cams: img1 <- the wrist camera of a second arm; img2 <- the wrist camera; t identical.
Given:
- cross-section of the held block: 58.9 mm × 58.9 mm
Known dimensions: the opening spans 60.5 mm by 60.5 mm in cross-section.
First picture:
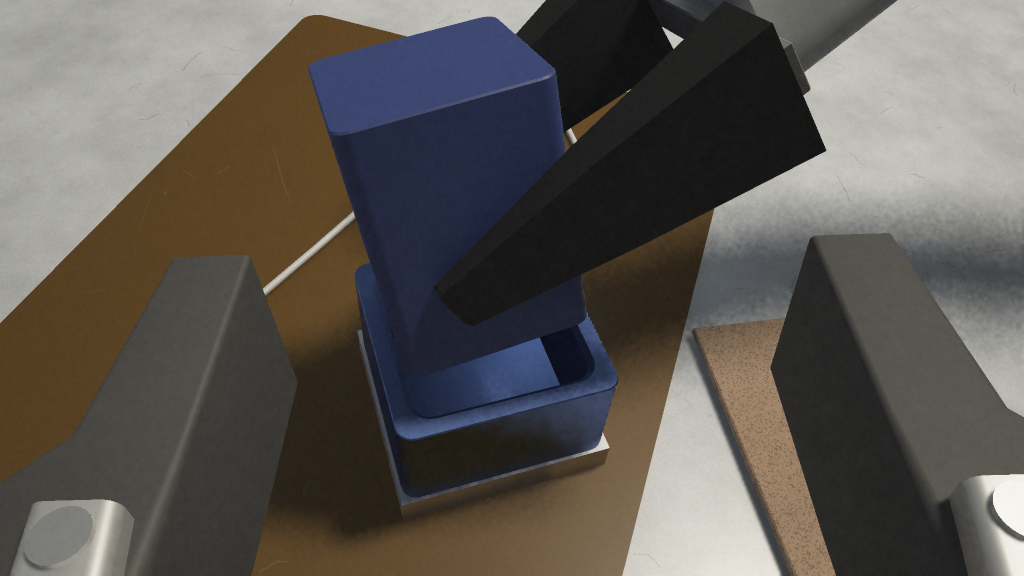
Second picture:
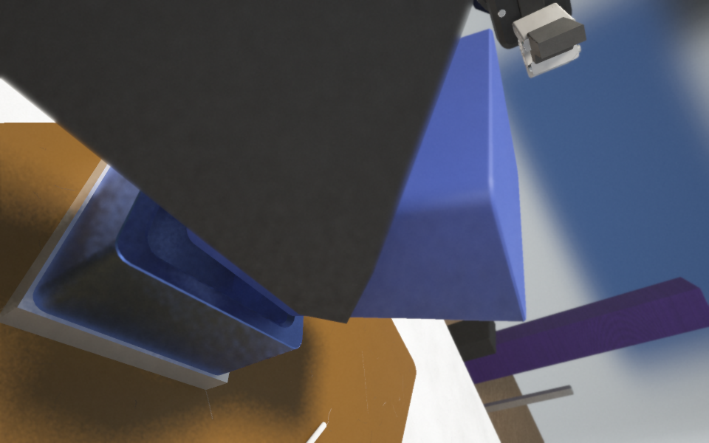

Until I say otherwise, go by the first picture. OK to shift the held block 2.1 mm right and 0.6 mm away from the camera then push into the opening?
No. Tilt the held block's rear end 12° right and 13° towards the camera, pivoting on its leading end. Then make that move, and push it straight in.
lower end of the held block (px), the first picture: (476,298)
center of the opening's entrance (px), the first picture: (481,323)
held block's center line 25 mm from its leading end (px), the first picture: (461,236)
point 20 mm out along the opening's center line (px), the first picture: (483,285)
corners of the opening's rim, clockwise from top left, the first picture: (376,276), (534,244), (594,373), (416,417)
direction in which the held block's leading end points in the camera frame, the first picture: [0.16, 0.79, 0.59]
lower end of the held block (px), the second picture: (275,212)
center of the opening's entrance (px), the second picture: (244,223)
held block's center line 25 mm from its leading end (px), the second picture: (334,204)
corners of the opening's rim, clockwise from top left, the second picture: (198,121), (298,211), (290,327), (146,245)
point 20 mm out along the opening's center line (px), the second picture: (284,201)
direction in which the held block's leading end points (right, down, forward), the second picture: [-0.88, 0.10, 0.46]
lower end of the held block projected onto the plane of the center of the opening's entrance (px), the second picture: (248,226)
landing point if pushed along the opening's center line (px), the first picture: (475,324)
